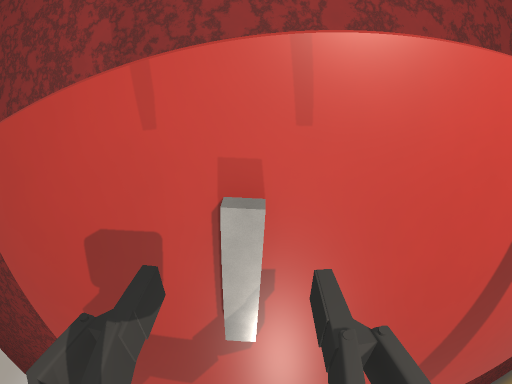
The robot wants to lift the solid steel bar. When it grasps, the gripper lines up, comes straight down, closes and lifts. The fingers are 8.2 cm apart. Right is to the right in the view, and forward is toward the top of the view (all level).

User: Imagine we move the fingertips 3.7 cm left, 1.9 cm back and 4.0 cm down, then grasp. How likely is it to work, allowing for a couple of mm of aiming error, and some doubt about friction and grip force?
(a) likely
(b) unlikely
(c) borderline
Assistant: b
